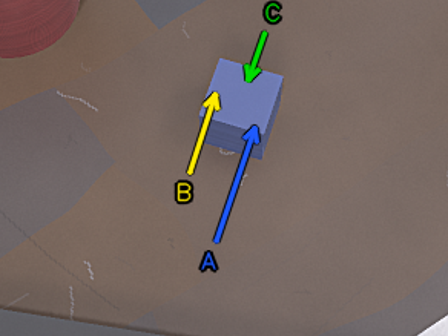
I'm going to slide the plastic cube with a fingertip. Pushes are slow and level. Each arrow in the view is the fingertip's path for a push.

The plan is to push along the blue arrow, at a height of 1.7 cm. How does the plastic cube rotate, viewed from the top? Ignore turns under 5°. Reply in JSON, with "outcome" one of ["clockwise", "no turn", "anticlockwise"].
{"outcome": "anticlockwise"}
